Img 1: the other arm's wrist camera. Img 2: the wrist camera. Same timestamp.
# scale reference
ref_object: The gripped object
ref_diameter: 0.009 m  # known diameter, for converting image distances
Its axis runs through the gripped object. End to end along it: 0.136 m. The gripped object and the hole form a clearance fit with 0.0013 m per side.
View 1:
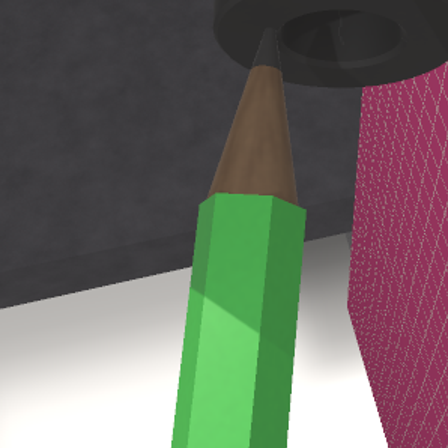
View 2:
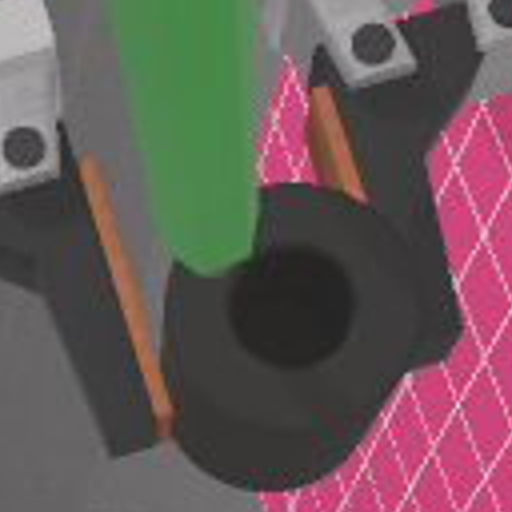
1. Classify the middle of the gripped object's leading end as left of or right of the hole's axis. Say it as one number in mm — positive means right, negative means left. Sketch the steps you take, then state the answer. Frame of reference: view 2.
Leading end at (215, 276), hole at (293, 305)
Gap along the axis ≈ 1.1 mm
Pushed straight in, it lands at (214, 279)
Its miss has a component of 79.0 px left
Scale that way ≈ 10.83 px/mm
Offset = 79.0 / 10.83 = 7.3 mm
Final answer: -7.3

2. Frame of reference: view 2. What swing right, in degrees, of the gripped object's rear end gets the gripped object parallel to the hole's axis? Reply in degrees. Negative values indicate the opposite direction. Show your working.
Leading end at (215, 276)
50 mm back along its center line: (191, 79)
If it were straight, that would be at (245, 84)
The difference has a component of 54.5 px left
At about 14.79 px/mm, that's 54.5 / 14.79 = 3.7 mm
Its rear end leans asin(3.7 / 50) = 4° that way, so its leading end points right
Final answer: 4

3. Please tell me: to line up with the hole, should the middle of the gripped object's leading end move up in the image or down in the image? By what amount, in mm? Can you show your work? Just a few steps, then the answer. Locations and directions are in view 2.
Leading end at (215, 276), hole at (293, 305)
Gap along the axis ≈ 1.1 mm
Pushed straight in, it lands at (214, 279)
Its miss has a component of 27.3 px up in the image
Scale that way ≈ 10.48 px/mm
Offset = 27.3 / 10.48 = 2.6 mm
Final answer: 2.6 mm down

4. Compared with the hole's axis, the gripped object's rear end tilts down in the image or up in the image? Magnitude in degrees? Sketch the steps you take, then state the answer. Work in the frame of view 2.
Leading end at (215, 276)
50 mm back along its center line: (191, 79)
If it were straight, that would be at (245, 84)
The difference has a component of 5.7 px up in the image
At about 14.14 px/mm, that's 5.7 / 14.14 = 0.4 mm
Its rear end leans asin(0.4 / 50) = 0° that way
Final answer: 0°
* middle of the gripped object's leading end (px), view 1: (270, 30)
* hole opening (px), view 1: (341, 41)
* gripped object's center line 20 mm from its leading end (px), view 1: (248, 251)
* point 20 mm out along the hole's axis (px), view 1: (341, 250)
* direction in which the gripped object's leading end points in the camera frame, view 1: [0.07, -0.97, 0.24]
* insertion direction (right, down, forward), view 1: [0.00, -0.98, 0.22]
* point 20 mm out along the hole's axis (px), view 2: (313, 246)
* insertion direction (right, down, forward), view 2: [0.04, 0.11, 0.99]
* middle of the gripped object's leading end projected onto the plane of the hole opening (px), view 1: (270, 18)
